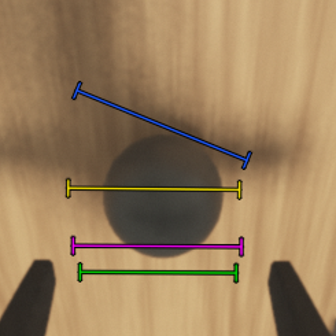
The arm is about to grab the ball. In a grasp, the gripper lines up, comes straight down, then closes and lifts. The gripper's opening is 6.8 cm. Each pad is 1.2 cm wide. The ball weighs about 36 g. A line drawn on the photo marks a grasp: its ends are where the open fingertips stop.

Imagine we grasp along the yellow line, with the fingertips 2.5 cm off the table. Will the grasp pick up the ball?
Yes.
